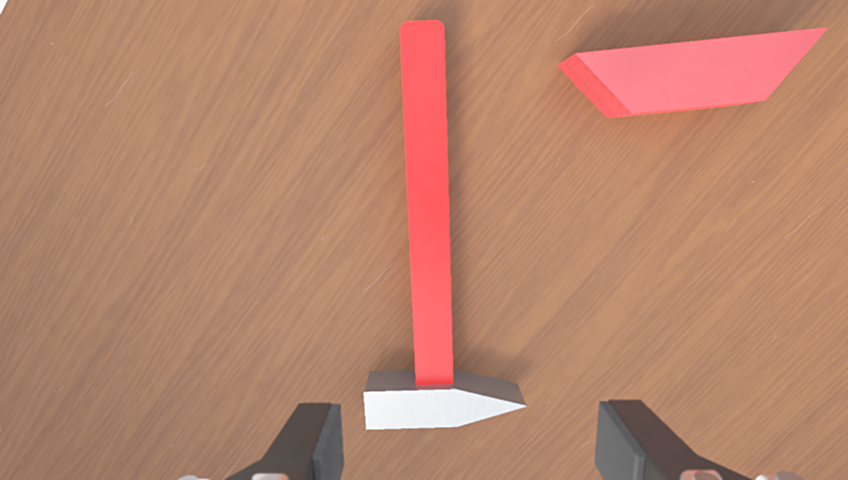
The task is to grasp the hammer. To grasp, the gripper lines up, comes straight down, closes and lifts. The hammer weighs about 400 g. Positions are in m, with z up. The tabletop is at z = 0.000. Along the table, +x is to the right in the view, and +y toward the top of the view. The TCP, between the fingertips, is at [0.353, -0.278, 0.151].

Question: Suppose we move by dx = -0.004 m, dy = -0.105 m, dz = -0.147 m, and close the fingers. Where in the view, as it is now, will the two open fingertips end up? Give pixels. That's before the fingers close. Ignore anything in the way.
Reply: [386, 426] and [486, 425]

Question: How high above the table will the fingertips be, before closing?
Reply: 0.005 m

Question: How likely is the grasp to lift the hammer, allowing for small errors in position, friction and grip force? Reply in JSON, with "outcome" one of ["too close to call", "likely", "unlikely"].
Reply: {"outcome": "unlikely"}

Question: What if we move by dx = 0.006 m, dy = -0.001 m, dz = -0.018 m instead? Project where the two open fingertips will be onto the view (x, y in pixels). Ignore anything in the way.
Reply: [374, 399] and [592, 396]

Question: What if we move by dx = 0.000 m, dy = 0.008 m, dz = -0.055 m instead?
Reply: [370, 321] and [541, 319]

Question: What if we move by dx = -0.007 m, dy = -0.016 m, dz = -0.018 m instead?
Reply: [333, 440] and [544, 438]

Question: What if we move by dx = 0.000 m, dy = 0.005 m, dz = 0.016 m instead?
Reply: [327, 462] and [626, 460]
